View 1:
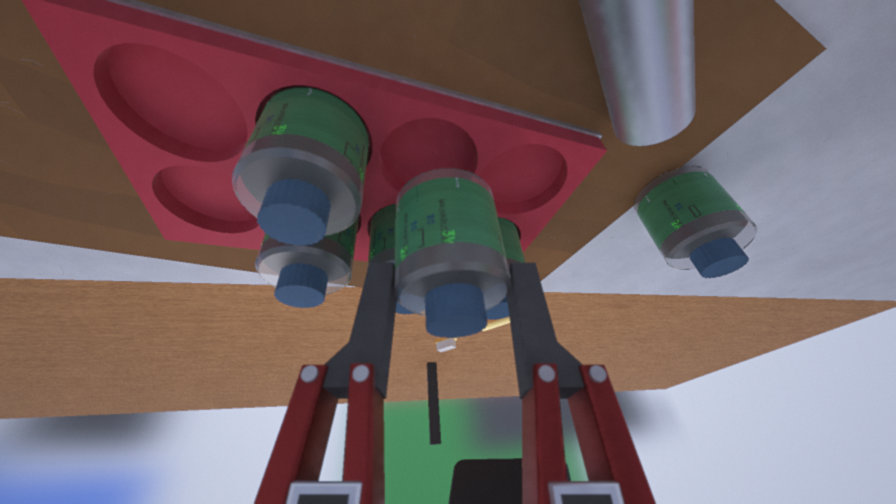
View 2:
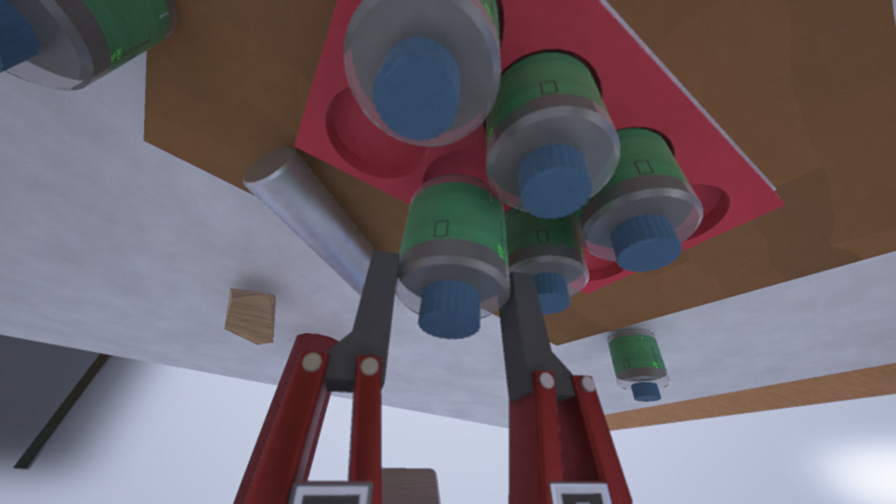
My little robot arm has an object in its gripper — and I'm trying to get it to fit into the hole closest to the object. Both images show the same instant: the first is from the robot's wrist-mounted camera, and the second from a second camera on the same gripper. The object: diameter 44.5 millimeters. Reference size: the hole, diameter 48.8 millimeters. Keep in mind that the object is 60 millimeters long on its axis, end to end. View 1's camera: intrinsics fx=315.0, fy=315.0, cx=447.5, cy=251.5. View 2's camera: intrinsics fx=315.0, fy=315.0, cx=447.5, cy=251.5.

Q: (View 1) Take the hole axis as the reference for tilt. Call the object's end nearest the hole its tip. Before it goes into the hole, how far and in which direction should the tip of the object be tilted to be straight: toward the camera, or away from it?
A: 3° away from the camera
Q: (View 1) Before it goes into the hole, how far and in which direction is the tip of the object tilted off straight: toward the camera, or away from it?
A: 3° toward the camera
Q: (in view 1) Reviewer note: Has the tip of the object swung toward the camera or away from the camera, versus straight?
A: The tip has swung 3° toward the camera.
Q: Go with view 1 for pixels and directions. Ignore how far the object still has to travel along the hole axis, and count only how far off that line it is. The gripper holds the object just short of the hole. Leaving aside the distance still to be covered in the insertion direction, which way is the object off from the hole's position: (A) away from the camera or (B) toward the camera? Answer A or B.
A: A
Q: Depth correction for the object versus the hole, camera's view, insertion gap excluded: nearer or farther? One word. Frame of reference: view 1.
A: nearer
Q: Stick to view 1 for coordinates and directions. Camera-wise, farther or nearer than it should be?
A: Farther
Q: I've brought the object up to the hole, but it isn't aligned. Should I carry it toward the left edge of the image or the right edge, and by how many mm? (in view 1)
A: The left edge, 5.7 mm
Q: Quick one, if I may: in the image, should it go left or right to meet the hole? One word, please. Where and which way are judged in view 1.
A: left
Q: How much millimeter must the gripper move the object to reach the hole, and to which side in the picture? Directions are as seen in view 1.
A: 5.7 mm to the left
